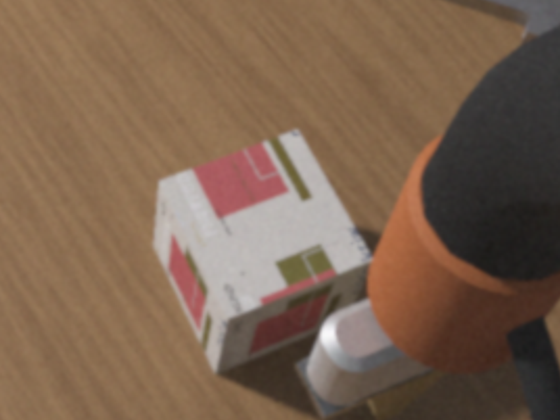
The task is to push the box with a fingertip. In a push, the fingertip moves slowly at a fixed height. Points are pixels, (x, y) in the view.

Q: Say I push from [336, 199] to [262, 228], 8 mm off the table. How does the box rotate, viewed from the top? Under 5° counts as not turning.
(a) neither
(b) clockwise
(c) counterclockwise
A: c
